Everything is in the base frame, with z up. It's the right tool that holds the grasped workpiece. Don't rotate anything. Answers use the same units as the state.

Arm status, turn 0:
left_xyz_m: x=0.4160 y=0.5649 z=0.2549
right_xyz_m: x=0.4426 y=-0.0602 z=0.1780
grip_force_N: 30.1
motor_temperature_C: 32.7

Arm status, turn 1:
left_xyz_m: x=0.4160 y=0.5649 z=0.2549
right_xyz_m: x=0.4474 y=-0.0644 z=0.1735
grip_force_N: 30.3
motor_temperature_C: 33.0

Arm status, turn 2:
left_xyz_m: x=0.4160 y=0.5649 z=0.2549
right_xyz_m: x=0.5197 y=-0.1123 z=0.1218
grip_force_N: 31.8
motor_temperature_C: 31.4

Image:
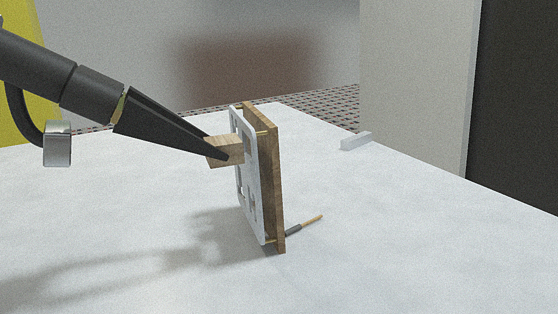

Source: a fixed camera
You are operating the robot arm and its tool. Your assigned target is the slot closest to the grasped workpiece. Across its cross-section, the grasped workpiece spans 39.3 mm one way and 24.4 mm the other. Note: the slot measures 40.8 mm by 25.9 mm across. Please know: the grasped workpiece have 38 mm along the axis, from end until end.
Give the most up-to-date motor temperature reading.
31.4 C
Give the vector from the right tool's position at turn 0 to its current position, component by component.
x=0.0771 y=-0.0521 z=-0.0562
